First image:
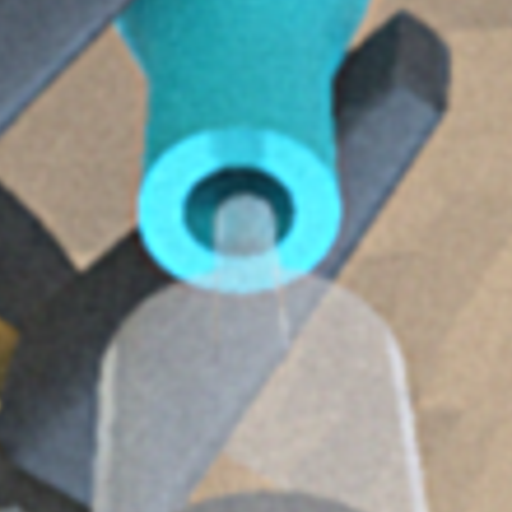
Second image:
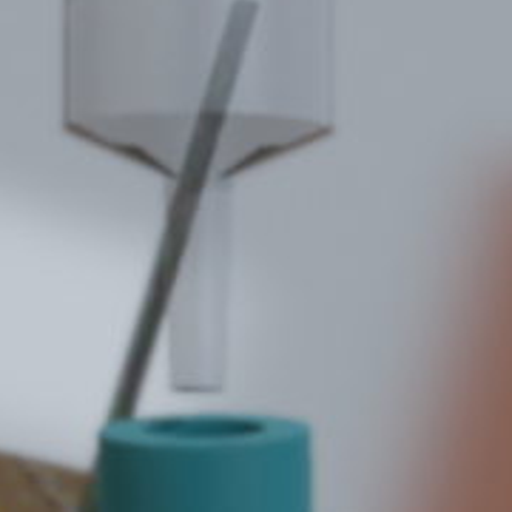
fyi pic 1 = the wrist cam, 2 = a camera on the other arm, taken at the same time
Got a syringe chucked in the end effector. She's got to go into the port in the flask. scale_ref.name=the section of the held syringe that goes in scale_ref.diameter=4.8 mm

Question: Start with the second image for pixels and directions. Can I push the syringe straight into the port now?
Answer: Yes. It's lined up and straight, so guide it straight in.
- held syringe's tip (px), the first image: (244, 218)
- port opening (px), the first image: (239, 212)
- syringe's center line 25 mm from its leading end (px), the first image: (257, 473)
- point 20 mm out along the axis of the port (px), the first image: (239, 403)
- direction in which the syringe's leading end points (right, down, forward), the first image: [-0.03, -0.49, 0.87]
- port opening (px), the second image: (204, 427)
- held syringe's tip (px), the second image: (197, 389)
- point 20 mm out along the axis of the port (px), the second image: (200, 128)
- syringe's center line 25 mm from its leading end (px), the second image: (199, 24)
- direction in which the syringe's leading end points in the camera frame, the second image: [-0.01, 1.00, -0.04]
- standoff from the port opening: 2.4 mm
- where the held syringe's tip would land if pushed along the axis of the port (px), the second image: (197, 425)
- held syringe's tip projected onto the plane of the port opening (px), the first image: (244, 198)
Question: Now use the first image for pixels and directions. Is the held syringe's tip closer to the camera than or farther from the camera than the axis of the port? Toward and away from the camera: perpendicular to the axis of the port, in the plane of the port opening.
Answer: closer
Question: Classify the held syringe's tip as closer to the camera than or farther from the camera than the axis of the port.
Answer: closer
